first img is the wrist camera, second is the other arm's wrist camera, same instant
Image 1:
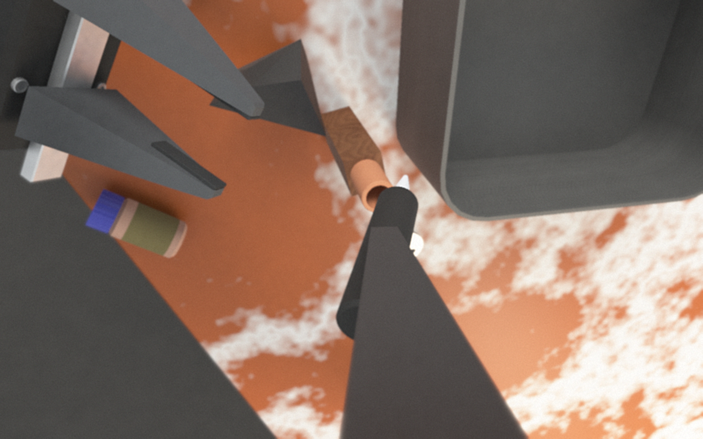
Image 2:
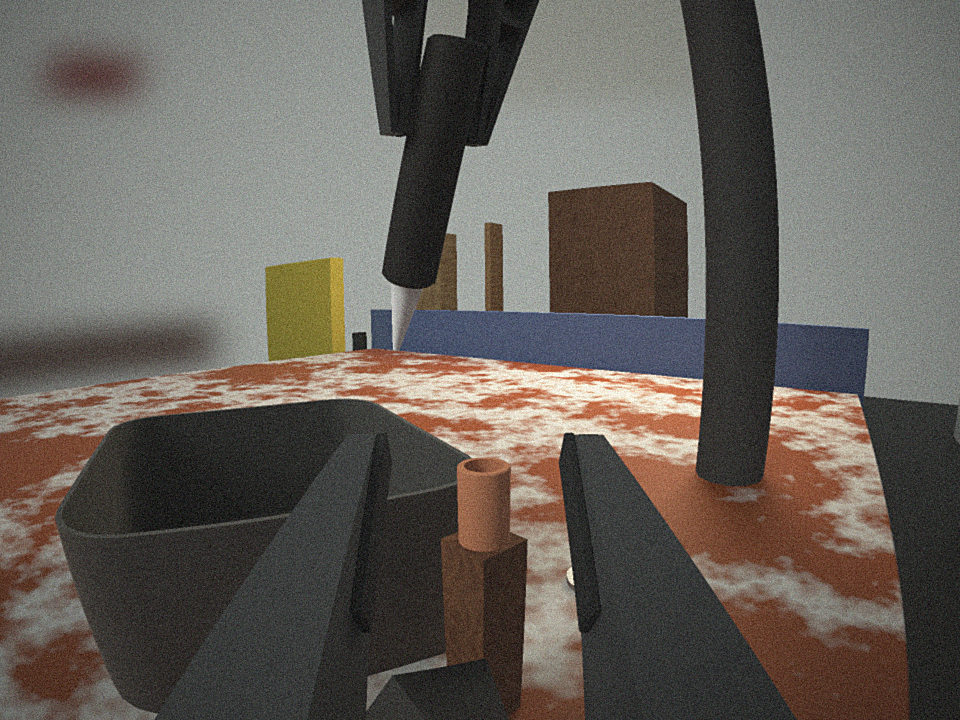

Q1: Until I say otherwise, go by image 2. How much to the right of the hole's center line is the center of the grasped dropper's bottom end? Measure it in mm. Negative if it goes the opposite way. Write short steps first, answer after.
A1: Tip at [396, 349], hole at [483, 465]
Gap along the axis ≈ 35.1 mm
Pushed straight in, it lands at [401, 482]
Its miss has a component of 82.8 px left
Scale that way ≈ 3.65 px/mm
Offset = 82.8 / 3.65 = 22.7 mm
=> -22.7
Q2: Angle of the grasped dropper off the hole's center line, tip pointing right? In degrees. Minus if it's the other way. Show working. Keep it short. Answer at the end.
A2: Tip at [396, 349]
50 mm back along its center line: [434, 147]
If it were straight, that would be at [394, 151]
The difference has a component of 43.6 px right
At about 4.29 px/mm, that's 43.6 / 4.29 = 10.2 mm
Its rear end leans asin(10.2 / 50) = 12° that way, so its tip points left
=> -12
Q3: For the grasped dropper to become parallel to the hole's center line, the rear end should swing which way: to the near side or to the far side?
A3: Far side
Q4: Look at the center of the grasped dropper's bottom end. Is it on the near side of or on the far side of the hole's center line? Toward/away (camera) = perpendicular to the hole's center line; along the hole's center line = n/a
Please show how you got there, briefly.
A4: Image 2: tip at [396, 349], hole at [483, 465]
Image 1: tip at [405, 177], hole at [378, 197]
Let g be the gap along the axis, d the offset away from image 2's camera, and s the offset to the right in image 2
s ≈ -22.7 mm
In image 2 it looks 28.5 mm out along the axis: 0.94 g + 0.33 d + 0.03 s = 28.5
In image 1 it looks 11.4 mm across the axis (right is positive): 0.59 d - 0.81 s = 11.4
Solving: g = 35.2 mm, d = -11.8 mm
=> Near side
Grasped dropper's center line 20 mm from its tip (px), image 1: [397, 205]
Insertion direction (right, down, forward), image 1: [-0.21, -0.50, 0.84]
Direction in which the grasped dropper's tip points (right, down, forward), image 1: [0.21, -0.52, 0.83]
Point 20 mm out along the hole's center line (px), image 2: [483, 397]
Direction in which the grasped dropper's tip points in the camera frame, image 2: [-0.22, 0.86, 0.46]
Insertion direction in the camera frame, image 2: [0.01, 0.99, 0.13]
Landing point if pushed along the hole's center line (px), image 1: [379, 141]
